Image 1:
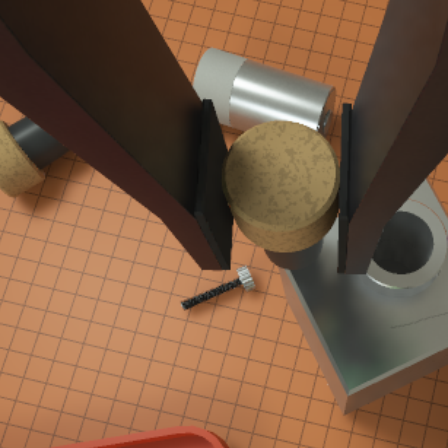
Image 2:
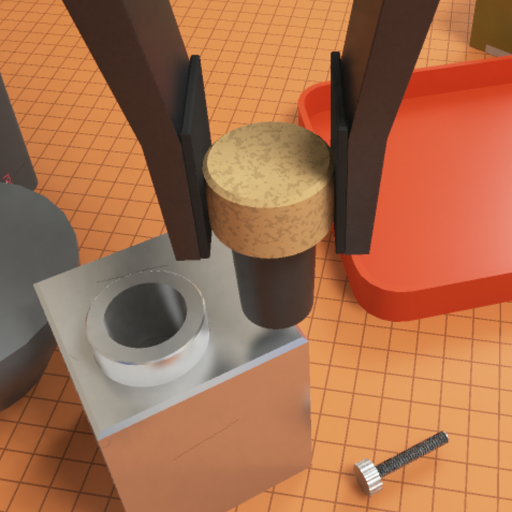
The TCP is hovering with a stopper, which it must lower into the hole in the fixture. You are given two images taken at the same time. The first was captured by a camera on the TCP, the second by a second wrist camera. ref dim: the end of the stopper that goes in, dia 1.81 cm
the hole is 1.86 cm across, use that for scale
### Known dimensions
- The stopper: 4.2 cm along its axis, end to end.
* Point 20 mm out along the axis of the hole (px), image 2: [130, 254]
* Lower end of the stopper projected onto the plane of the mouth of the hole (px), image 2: [277, 305]
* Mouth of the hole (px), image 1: [400, 242]
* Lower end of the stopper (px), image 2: [277, 300]
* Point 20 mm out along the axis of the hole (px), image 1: [409, 213]
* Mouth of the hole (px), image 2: [145, 314]
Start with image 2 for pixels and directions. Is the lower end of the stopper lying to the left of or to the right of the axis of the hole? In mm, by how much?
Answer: Right, 29.5 mm
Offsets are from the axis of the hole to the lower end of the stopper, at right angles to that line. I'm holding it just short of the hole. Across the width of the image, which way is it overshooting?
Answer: To the right.
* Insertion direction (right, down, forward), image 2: [0.00, 0.71, 0.70]
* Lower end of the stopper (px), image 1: [293, 241]
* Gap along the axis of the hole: 1.8 mm
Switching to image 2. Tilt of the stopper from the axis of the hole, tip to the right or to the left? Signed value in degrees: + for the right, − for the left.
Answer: 0
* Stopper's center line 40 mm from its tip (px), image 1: [281, 176]
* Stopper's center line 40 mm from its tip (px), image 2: [269, 165]
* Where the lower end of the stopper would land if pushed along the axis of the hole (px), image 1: [293, 243]
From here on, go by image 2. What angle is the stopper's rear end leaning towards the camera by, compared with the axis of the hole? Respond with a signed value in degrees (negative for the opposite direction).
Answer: -1
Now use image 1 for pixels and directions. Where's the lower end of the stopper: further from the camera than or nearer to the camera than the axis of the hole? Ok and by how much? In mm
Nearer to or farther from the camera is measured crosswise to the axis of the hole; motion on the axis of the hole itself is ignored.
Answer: Nearer, 2.4 mm
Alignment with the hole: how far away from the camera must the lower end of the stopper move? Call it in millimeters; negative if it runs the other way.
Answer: 2.4
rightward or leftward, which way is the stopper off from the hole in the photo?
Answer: leftward
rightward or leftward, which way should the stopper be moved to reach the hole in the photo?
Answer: rightward
